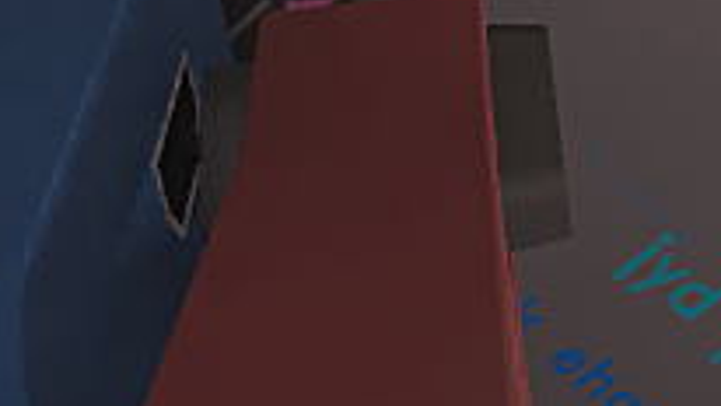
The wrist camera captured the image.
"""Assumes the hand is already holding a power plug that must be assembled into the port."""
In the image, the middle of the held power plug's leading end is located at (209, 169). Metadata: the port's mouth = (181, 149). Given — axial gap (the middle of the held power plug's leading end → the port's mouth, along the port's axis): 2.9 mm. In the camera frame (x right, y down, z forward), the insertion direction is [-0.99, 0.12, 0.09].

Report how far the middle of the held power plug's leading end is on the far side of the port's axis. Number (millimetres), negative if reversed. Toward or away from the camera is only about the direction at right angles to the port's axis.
-2
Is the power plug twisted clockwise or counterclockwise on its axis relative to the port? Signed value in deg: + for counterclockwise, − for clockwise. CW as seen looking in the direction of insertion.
24
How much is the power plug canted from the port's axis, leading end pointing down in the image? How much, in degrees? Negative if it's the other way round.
0
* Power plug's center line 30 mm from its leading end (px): (517, 134)
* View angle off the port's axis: 77°
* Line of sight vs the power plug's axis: 77°
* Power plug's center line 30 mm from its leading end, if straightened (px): (517, 134)
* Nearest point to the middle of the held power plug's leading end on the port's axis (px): (210, 146)
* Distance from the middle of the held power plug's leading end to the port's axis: 3 mm
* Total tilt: 0°
